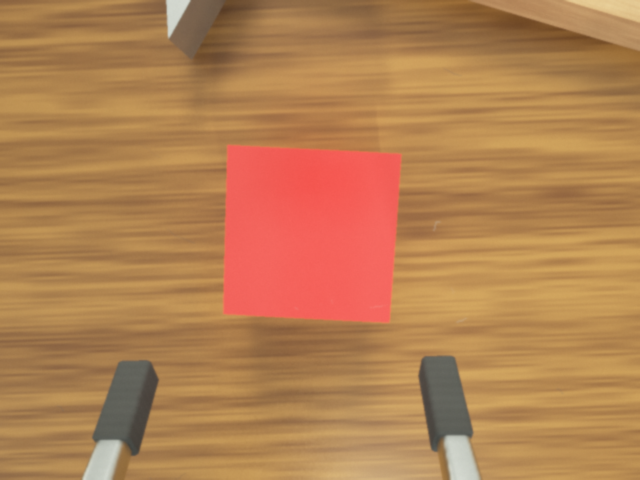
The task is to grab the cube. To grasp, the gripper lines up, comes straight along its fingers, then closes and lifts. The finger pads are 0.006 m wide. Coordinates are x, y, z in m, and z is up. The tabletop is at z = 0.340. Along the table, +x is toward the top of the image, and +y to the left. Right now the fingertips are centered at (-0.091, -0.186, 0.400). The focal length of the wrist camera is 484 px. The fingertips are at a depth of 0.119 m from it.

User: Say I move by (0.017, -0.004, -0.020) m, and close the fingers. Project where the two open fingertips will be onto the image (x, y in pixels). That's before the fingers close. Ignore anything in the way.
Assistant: (191, 285) and (420, 281)

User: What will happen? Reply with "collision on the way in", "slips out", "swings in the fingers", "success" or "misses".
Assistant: success
